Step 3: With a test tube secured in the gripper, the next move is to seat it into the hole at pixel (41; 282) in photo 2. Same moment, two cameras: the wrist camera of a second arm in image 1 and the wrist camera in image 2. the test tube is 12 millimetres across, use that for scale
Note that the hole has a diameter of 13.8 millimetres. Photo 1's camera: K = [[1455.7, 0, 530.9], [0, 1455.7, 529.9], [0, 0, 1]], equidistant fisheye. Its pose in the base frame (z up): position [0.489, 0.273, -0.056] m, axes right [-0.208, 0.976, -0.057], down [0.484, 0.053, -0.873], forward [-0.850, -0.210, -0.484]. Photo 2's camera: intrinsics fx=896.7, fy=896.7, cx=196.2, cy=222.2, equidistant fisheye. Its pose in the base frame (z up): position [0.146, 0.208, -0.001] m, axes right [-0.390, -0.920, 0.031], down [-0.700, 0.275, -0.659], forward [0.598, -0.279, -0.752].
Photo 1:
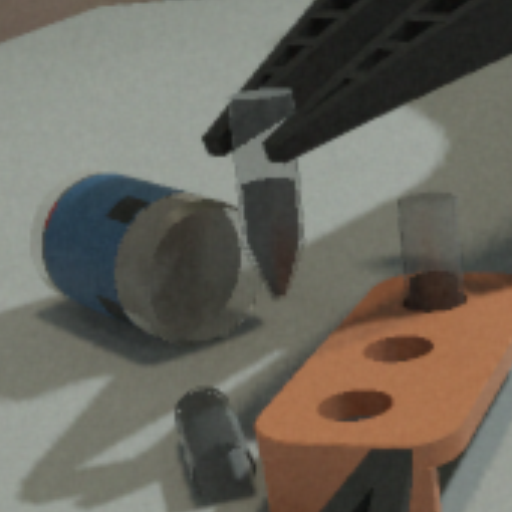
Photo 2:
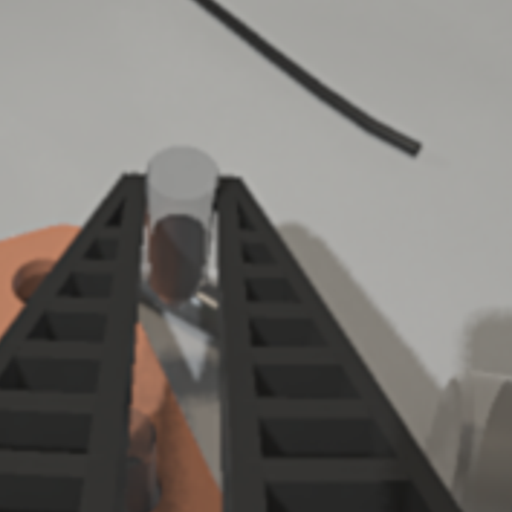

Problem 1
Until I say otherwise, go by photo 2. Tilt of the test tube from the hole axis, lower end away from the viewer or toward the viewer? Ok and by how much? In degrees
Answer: 3° away
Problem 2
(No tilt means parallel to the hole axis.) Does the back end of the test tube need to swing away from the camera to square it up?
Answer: Yes
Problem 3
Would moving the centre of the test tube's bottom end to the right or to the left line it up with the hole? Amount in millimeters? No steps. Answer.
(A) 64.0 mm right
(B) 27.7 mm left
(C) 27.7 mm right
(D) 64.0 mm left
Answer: B
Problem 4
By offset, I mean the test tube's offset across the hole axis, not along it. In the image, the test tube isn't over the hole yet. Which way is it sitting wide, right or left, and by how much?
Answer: Right, 27.7 mm
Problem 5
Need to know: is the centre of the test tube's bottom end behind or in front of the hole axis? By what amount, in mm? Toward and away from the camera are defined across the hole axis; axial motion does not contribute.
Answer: 16.9 mm in front
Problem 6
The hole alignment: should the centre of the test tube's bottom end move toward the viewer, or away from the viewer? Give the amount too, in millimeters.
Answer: 16.9 mm away
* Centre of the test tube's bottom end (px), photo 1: (279, 298)
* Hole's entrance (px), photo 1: (355, 405)
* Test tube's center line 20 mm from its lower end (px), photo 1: (269, 197)
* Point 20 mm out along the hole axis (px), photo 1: (342, 299)
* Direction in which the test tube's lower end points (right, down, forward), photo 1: [0.04, 0.90, 0.44]
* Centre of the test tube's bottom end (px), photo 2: (175, 304)
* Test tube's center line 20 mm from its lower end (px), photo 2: (178, 244)
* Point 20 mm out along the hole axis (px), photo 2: (32, 222)
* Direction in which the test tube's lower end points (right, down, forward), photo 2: [-0.05, 0.62, 0.78]
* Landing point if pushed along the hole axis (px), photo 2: (174, 335)
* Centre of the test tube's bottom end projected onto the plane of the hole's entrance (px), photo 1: (286, 352)
